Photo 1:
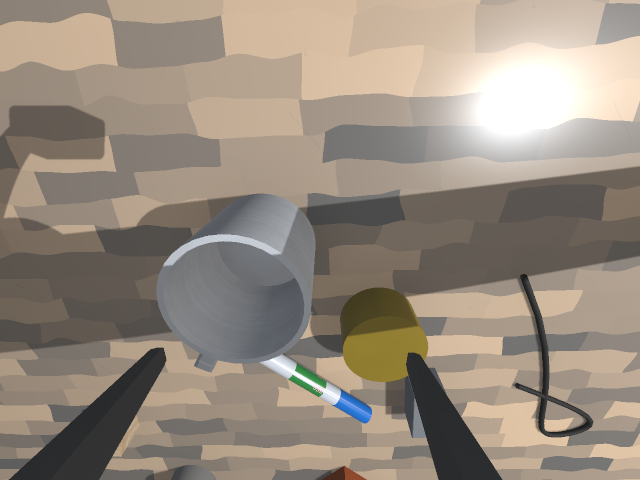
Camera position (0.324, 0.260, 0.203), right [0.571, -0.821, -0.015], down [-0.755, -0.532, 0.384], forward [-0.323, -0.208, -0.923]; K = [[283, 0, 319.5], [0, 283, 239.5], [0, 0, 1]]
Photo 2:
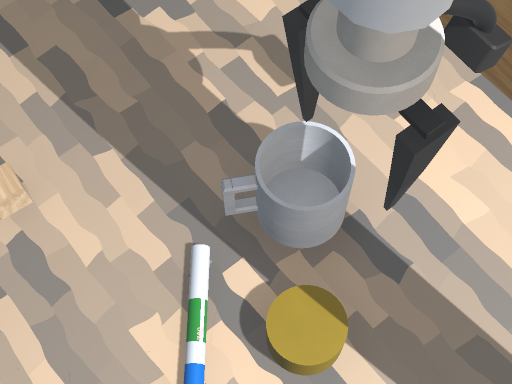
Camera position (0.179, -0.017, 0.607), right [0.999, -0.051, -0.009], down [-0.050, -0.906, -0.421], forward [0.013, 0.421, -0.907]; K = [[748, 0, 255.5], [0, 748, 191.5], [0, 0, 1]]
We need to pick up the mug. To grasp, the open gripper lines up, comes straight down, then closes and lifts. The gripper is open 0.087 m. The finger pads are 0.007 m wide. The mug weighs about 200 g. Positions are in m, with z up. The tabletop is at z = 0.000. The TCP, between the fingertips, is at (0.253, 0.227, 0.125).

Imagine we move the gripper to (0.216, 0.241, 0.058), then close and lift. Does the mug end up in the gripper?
Yes

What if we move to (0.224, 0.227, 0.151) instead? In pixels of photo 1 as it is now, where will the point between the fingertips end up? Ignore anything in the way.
(225, 478)

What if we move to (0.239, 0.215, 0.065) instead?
(304, 300)

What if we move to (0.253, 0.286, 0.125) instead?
(127, 272)

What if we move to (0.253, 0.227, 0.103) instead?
(292, 316)
